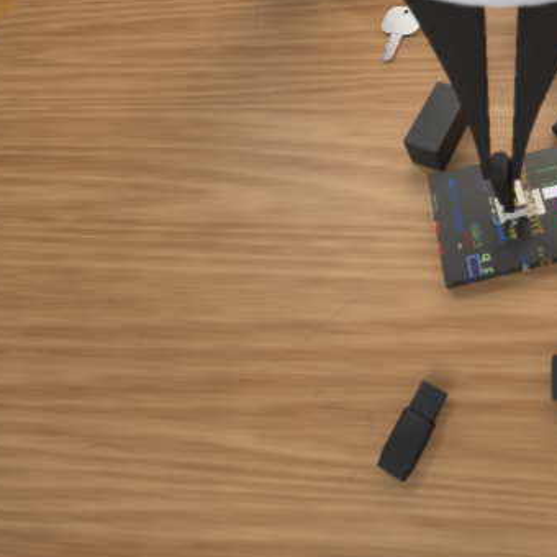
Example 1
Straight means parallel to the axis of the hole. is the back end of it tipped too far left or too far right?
left

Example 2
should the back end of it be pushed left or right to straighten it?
right

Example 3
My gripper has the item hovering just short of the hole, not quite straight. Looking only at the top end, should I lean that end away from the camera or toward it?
Away from the camera.

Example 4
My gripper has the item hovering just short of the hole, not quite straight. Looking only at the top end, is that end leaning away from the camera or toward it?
Toward the camera.

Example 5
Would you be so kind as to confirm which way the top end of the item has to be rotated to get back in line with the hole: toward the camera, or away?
Away

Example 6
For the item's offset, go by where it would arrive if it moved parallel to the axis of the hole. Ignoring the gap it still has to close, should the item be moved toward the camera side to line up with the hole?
No

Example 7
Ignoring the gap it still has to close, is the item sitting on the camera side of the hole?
Yes

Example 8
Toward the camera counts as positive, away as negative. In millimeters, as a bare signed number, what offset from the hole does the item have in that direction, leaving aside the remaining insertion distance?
7

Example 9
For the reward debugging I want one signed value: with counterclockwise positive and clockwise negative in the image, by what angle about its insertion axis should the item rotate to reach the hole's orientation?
13°

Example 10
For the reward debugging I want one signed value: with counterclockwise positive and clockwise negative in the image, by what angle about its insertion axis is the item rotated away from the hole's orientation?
-13°

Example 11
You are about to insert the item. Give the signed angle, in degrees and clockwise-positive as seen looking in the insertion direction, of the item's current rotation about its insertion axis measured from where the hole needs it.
+13°
